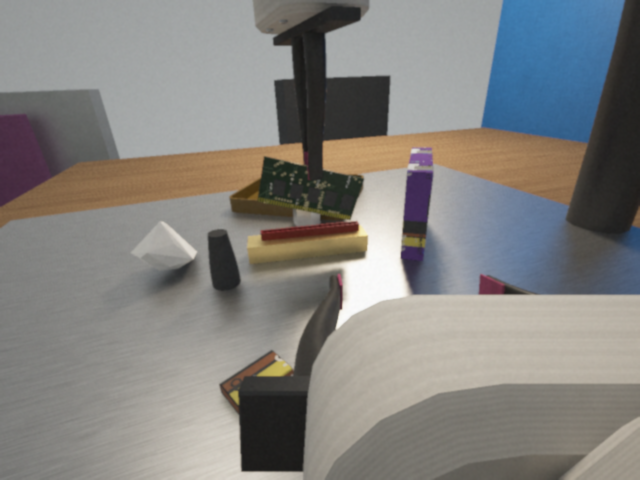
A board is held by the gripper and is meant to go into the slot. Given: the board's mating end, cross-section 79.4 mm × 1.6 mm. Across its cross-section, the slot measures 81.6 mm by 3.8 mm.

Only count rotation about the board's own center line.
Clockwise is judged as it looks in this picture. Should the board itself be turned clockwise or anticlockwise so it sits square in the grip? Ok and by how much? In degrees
19° anticlockwise
